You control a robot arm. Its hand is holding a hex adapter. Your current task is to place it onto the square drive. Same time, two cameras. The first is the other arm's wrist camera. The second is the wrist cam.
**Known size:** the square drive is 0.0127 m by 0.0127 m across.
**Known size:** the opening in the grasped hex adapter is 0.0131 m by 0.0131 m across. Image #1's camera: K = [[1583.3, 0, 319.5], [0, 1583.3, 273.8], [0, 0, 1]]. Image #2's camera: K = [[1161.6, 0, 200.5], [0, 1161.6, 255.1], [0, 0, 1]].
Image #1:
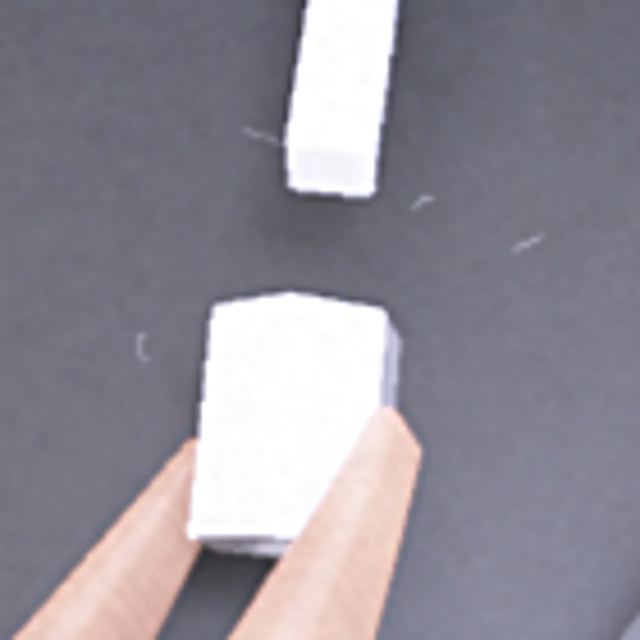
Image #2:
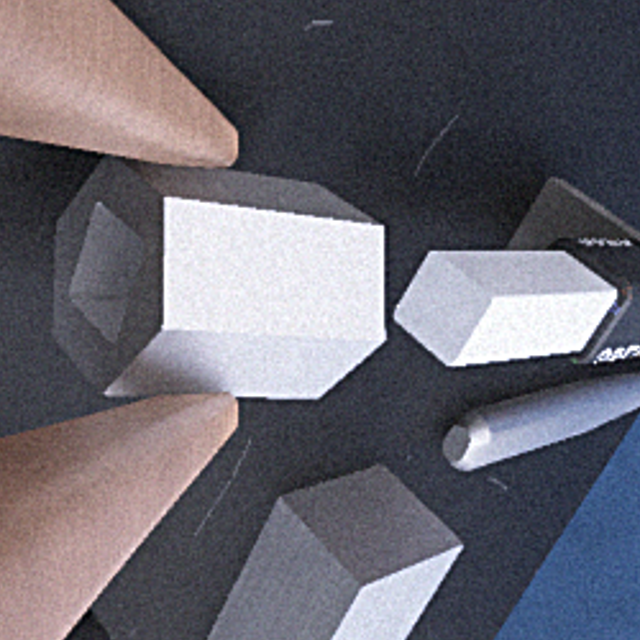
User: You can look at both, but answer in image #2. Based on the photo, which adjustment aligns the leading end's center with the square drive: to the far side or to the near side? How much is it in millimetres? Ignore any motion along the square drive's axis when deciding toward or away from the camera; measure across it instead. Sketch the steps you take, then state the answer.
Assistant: Image #2: leading end at (320, 290), square drive at (441, 307)
Image #1: leading end at (309, 321), square drive at (330, 170)
Let g be the gap along the axis, d the offset away from image #2's camera, and s the offset downward in image #2
s ≈ -3.3 mm
In image #2 it looks 15.8 mm out along the axis: 0.54 g + 0.84 d + 0.01 s = 15.8
In image #1 it looks 22.6 mm out along the axis: 0.86 g + 0.37 d - 0.36 s = 22.6
Solving: g = 23.2 mm, d = 3.9 mm
=> Near side, 3.9 mm
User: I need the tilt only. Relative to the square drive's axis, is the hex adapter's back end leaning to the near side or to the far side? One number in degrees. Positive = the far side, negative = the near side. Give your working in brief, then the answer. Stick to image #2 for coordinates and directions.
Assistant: Leading end at (320, 290)
30 mm back along its center line: (131, 273)
If it were straight, that would be at (157, 295)
The difference has a component of 29.4 px to the far side
At about 5.76 px/mm, that's 29.4 / 5.76 = 5.1 mm
Its back end leans asin(5.1 / 30) = 10° that way, so its leading end points to the near side
=> 10
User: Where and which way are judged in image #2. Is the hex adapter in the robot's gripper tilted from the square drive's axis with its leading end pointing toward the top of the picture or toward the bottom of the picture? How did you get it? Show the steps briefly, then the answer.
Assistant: Leading end at (320, 290)
30 mm back along its center line: (131, 273)
If it were straight, that would be at (157, 295)
The difference has a component of 23.9 px toward the top of the picture
At about 8.48 px/mm, that's 23.9 / 8.48 = 2.8 mm
Its back end leans asin(2.8 / 30) = 5° that way, so its leading end points toward the bottom of the picture
=> Down
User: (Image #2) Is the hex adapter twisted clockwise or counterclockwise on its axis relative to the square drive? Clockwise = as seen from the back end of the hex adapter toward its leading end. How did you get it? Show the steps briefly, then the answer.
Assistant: Across its leading end, its midline runs from (289, 371) to (351, 204)
Matched to the square drive, that would run from (281, 363) to (360, 211)
So it's rolled about 9° counterclockwise
=> Counterclockwise
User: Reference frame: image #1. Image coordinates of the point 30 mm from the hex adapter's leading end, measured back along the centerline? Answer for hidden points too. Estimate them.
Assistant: (290, 523)
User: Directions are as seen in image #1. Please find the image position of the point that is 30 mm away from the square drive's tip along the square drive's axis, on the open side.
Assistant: (304, 347)
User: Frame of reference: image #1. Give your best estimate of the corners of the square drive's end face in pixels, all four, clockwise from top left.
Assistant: (286, 144), (371, 152), (371, 195), (290, 188)
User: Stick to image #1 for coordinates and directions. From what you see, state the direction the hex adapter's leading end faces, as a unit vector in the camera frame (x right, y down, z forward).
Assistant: [0.09, -0.95, 0.28]
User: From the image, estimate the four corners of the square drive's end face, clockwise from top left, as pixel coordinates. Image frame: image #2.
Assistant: (431, 247), (494, 298), (450, 368), (391, 316)
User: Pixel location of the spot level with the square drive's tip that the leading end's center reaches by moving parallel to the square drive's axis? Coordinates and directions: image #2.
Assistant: (418, 286)
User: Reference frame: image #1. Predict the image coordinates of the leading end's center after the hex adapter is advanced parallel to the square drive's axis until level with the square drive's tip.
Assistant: (329, 187)
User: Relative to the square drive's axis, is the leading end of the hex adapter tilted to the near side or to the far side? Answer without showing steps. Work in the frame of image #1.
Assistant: Near side
